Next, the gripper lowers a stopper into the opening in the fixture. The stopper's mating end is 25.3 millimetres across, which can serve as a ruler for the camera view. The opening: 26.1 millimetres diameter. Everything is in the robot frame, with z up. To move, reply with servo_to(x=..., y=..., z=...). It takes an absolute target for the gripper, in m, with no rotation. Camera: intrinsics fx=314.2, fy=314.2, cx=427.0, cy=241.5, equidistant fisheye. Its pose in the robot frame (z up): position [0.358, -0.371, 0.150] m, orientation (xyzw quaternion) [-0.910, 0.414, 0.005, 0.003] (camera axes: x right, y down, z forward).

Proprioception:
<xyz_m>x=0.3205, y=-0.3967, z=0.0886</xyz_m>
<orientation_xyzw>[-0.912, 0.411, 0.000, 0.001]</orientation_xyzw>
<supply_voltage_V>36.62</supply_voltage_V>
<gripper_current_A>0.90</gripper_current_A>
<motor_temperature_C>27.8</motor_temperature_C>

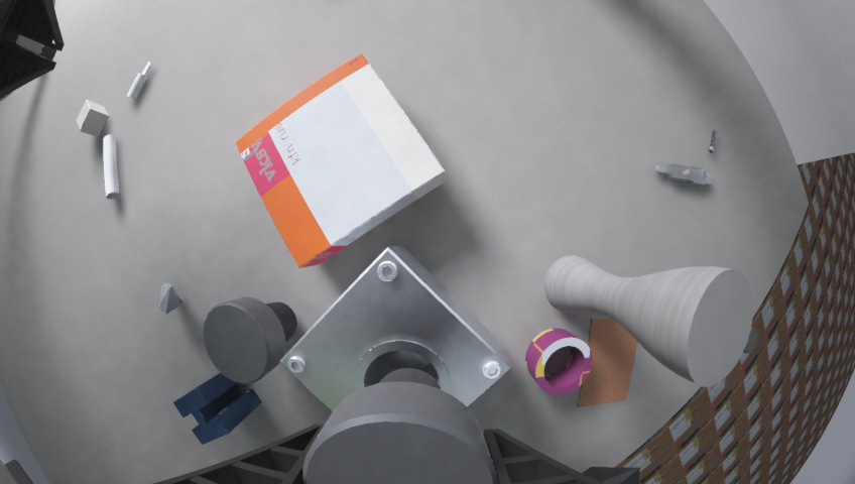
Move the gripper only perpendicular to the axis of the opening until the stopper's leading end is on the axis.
servo_to(x=0.3175, y=-0.3949, z=0.0886)

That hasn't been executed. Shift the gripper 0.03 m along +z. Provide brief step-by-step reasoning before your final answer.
Now at x=0.3205, y=-0.3967, z=0.0886
Move by x=0.0000, y=0.0000, z=0.0300
x: 0.3205 + 0.0000 = 0.3205
y: -0.3967 + 0.0000 = -0.3967
z: 0.0886 + 0.0300 = 0.1186
Final answer: servo_to(x=0.3205, y=-0.3967, z=0.1186)
